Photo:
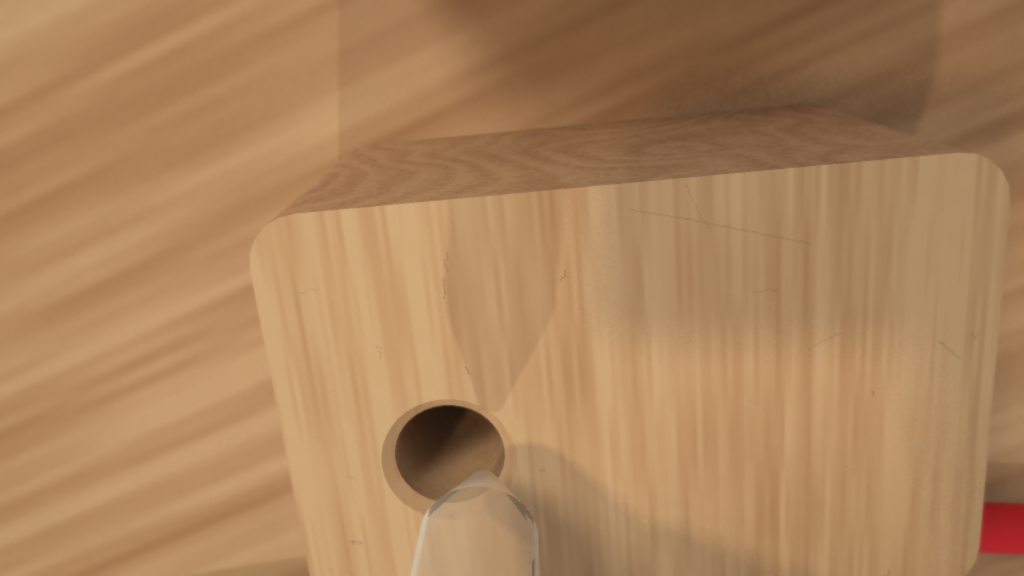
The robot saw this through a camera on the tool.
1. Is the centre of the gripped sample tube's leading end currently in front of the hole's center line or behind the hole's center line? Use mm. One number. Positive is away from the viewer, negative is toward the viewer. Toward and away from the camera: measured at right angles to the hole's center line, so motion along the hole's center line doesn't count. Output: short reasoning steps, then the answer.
Tip at (484, 482), hole at (449, 460)
Gap along the axis ≈ 5.3 mm
Pushed straight in, it lands at (485, 454)
Its miss has a component of 9.7 px toward the viewer
Scale that way ≈ 8.91 px/mm
Offset = 9.7 / 8.91 = 1.1 mm
Answer: -1.1

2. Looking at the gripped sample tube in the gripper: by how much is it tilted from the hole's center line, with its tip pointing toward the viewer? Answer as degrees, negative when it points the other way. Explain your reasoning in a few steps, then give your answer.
Tip at (484, 482)
10 mm back along its center line: (478, 545)
If it were straight, that would be at (480, 545)
The difference has a component of 0.5 px away from the viewer
At about 10.39 px/mm, that's 0.5 / 10.39 = 0.0 mm
Its rear end leans asin(0.0 / 10) = 0° that way
Answer: 0

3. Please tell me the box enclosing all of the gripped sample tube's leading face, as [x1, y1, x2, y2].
[470, 470, 497, 493]

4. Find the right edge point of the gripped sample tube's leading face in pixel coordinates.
(497, 483)

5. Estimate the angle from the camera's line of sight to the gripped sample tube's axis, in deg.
31 deg

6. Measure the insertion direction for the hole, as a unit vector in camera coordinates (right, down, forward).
[0.00, -0.31, 0.95]

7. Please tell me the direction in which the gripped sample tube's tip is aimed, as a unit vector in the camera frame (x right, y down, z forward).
[0.02, -0.31, 0.95]
